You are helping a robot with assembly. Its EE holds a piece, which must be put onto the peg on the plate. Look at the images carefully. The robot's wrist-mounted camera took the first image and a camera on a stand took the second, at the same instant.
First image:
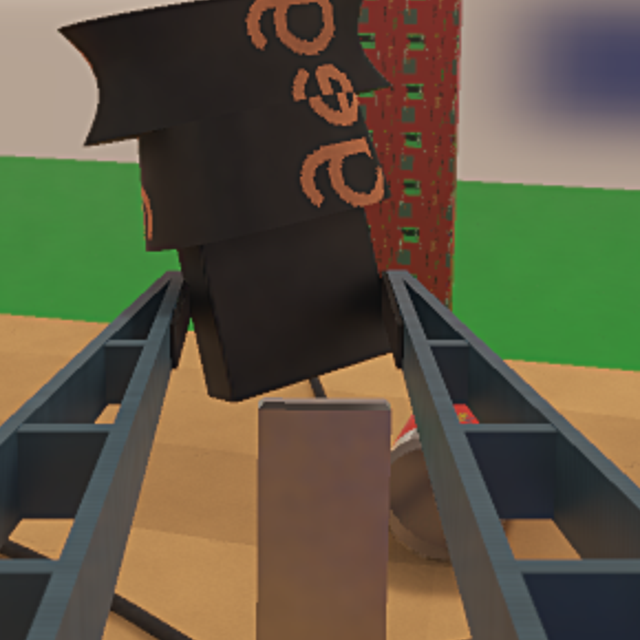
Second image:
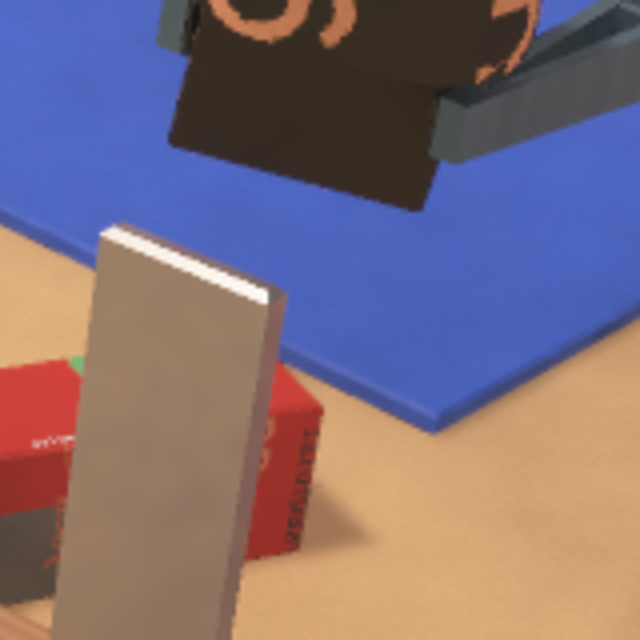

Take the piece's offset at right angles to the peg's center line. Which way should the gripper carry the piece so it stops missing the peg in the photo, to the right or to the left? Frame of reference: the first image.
It should carry it to the right.
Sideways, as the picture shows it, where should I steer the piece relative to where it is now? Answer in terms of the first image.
Further right
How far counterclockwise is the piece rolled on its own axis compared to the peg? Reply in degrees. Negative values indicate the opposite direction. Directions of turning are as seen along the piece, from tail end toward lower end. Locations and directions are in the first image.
27
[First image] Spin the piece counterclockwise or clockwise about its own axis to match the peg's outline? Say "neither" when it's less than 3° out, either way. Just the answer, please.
Clockwise
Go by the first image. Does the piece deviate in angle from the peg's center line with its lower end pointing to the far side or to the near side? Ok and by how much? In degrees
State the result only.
10° to the near side
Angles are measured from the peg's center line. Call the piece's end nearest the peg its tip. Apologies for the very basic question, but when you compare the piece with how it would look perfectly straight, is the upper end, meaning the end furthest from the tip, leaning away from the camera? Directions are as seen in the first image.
Yes
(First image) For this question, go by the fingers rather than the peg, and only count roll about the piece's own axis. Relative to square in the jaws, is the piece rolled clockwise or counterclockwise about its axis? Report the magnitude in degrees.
26° counterclockwise
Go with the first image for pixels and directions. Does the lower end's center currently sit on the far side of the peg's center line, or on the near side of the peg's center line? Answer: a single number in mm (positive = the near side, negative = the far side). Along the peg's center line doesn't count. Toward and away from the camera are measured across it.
10.2
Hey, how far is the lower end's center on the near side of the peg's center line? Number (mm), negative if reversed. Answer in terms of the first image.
10.2
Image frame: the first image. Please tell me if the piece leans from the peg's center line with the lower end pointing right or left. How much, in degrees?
13° right
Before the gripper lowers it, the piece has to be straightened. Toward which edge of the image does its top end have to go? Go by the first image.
Right
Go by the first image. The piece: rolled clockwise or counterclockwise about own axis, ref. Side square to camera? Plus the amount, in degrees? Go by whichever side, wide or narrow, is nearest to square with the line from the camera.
25° counterclockwise
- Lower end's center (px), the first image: x=303, y=374
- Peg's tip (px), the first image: x=324, y=400
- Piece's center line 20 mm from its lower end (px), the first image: x=268, y=212
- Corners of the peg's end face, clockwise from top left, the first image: x=264, y=397, x=384, y=398, x=385, y=403, x=263, y=401
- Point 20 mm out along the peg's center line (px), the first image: x=327, y=251
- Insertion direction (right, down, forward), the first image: [-0.01, 0.99, 0.15]
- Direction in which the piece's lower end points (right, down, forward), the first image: [0.21, 0.98, -0.03]
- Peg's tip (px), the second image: x=194, y=256
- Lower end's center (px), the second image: x=299, y=151
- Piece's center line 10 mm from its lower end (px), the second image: x=329, y=59
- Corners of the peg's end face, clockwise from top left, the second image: x=112, y=226, x=122, y=221, x=277, y=285, x=267, y=291
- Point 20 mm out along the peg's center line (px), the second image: x=226, y=33
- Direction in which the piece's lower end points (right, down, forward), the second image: [-0.17, 0.57, 0.80]
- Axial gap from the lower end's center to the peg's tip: 7.3 mm
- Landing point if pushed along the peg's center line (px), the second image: x=287, y=230
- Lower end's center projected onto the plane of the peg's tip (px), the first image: x=302, y=431
